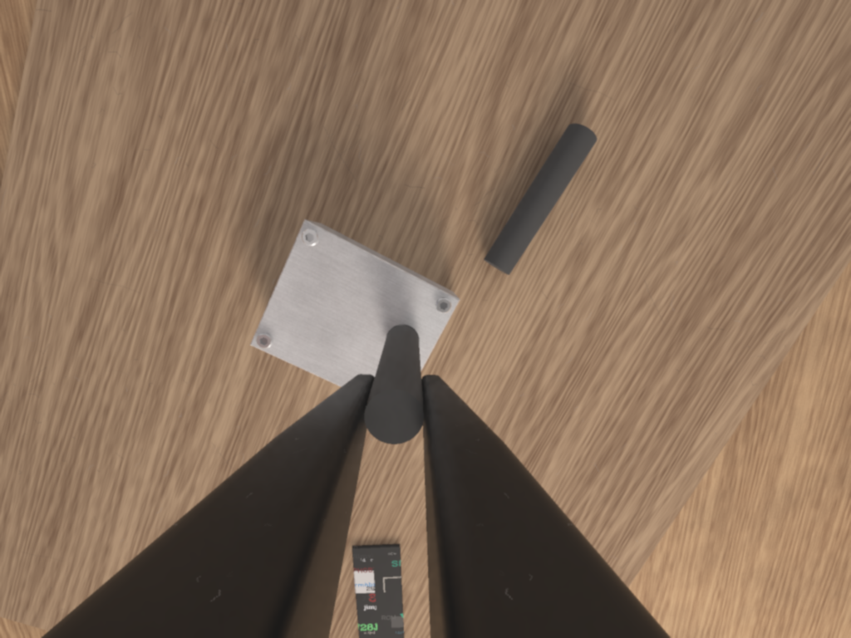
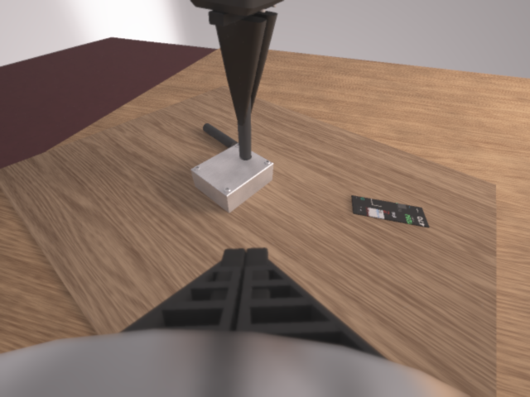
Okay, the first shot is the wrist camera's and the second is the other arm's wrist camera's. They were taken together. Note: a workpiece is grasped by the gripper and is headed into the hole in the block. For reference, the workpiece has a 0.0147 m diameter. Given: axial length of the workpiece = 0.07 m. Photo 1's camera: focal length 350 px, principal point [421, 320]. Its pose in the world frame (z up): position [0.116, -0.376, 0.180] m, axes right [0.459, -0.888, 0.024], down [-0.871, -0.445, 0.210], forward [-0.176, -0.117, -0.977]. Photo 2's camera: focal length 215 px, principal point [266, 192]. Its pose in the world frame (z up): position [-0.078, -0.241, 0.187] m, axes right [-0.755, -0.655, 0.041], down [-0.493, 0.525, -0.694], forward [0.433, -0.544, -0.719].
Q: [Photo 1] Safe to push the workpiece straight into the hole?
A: Yes. It's lined up and straight, so push it straight in.

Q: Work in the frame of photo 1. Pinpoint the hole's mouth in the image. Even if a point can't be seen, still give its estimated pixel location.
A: [402, 340]

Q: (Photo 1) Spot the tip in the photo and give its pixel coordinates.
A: [402, 341]

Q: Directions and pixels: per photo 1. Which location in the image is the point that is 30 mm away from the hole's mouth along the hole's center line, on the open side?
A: [400, 362]

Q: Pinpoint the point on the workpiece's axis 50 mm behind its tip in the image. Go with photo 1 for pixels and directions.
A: [397, 385]

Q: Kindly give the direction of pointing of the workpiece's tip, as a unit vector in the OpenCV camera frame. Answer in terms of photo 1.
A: [-0.02, -0.21, 0.98]

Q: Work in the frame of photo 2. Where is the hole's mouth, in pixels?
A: [245, 156]

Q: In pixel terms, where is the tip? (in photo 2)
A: [245, 155]

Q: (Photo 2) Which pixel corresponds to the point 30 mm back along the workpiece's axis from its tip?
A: [244, 133]

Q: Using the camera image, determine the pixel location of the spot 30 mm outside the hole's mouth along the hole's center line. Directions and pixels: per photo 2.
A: [244, 134]

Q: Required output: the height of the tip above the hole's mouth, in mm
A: 2.1 mm

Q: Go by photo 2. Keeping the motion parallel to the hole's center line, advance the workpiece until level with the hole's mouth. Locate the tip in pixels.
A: [245, 156]

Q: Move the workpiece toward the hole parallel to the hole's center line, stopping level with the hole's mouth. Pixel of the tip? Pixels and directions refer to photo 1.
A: [402, 340]
